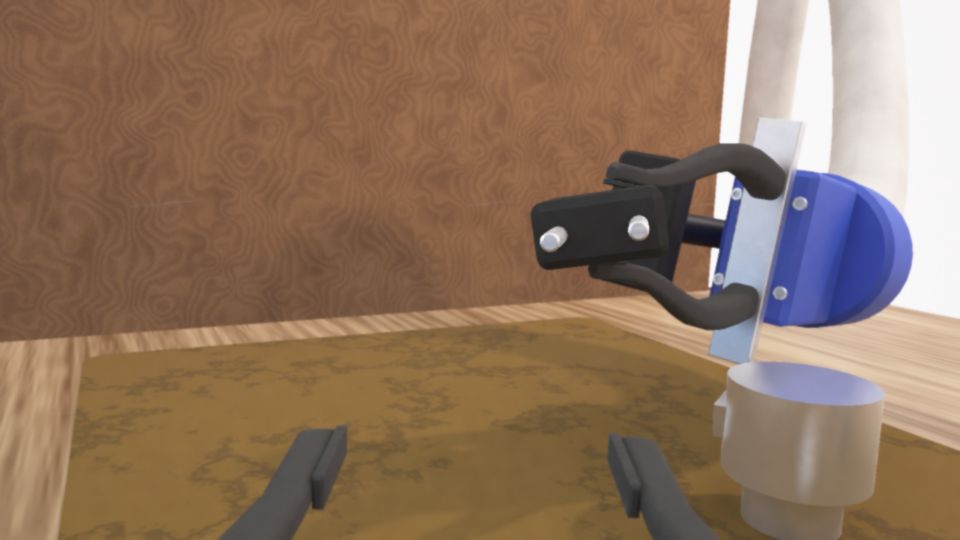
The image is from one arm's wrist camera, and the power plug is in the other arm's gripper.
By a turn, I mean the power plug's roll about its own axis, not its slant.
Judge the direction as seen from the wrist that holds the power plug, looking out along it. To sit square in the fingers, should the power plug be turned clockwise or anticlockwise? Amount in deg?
anticlockwise, 18 degrees

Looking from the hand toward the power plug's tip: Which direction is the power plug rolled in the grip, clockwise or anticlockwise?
clockwise

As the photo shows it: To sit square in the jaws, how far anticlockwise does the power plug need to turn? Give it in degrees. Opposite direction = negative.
-18
